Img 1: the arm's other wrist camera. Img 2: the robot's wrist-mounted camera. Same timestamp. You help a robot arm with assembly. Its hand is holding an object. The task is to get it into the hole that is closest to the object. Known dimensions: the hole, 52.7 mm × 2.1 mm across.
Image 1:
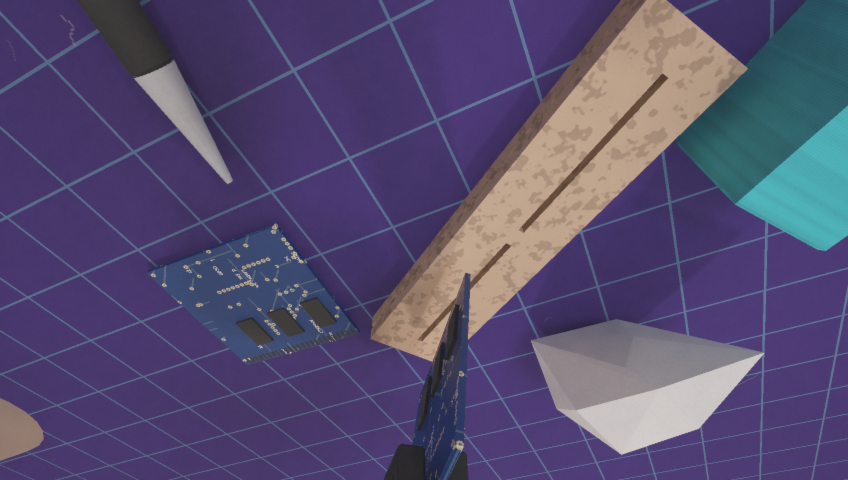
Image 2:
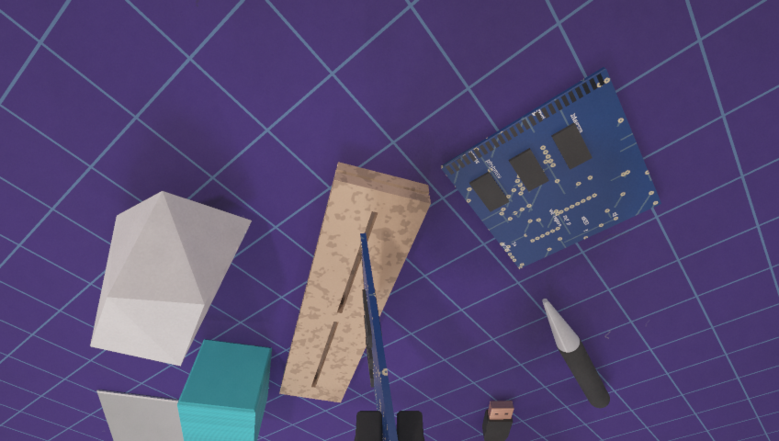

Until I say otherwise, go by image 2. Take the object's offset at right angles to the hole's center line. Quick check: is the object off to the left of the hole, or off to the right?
It's off to the right.
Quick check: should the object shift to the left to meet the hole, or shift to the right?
It should shift to the left.
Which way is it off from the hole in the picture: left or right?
Right
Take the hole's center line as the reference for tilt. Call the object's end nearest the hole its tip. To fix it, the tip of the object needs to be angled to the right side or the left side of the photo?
It needs to be angled to the right side.
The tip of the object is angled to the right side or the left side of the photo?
It is angled to the left side.
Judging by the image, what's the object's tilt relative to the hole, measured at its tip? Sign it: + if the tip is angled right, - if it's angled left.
-10°
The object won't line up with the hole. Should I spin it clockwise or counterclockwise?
Spin it 17° clockwise.
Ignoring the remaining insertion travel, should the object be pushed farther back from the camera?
Yes.
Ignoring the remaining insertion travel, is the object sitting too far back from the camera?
No.
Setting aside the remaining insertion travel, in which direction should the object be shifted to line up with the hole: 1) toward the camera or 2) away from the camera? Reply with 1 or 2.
2
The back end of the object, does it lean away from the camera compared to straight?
Yes
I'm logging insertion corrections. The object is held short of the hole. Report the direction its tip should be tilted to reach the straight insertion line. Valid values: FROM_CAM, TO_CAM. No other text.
FROM_CAM
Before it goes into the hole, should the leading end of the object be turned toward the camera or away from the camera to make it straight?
away
